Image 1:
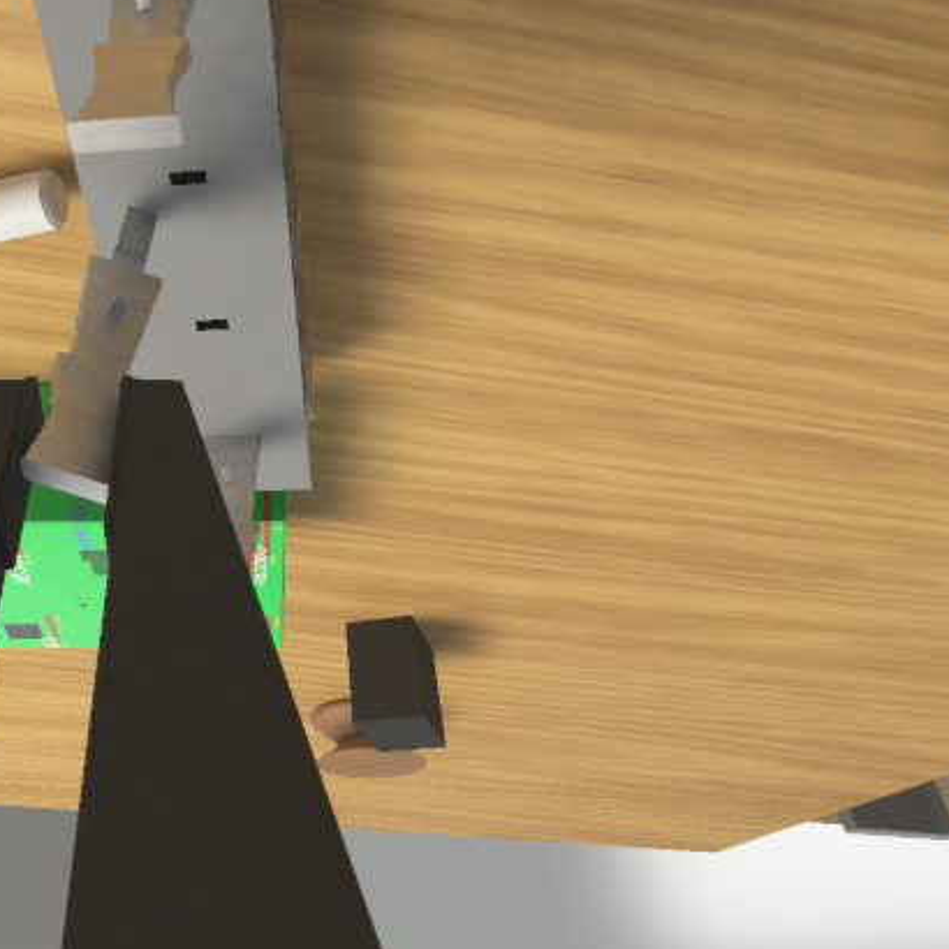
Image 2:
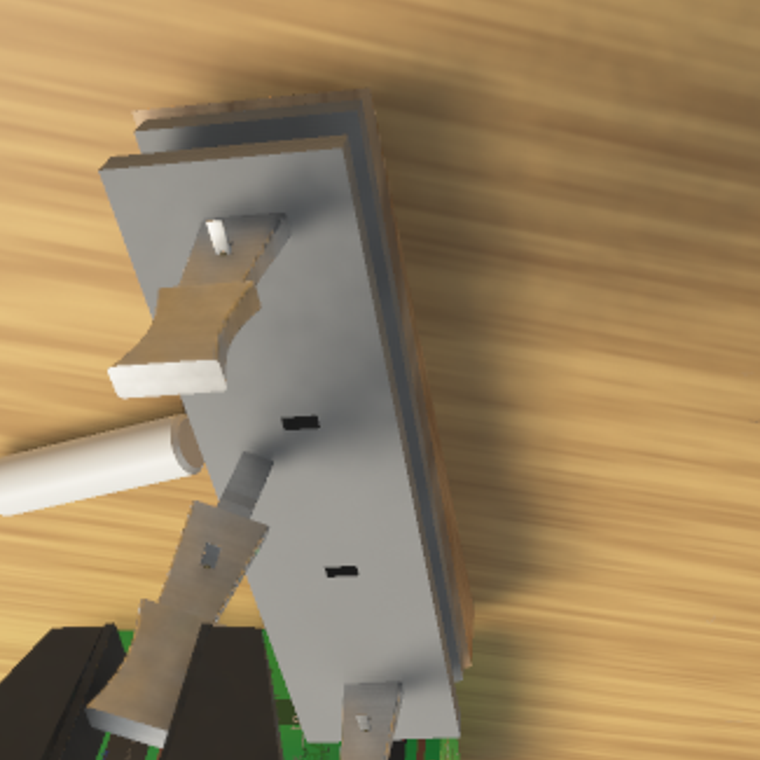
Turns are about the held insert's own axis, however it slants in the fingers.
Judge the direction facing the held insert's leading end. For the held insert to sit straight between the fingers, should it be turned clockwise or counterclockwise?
clockwise
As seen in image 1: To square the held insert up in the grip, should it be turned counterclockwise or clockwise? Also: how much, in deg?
counterclockwise, 21°
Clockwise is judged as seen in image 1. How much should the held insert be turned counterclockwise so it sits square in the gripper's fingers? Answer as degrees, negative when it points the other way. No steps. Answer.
21
